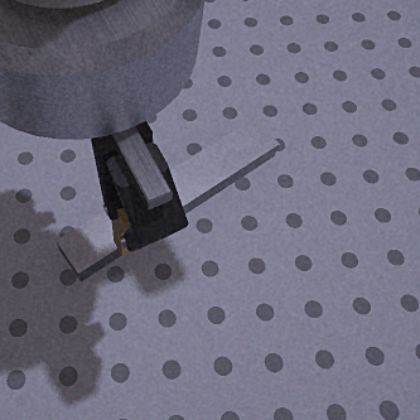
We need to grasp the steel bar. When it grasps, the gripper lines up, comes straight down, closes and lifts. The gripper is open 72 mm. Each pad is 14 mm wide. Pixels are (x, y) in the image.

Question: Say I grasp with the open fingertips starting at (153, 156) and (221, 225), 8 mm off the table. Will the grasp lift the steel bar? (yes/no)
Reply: yes
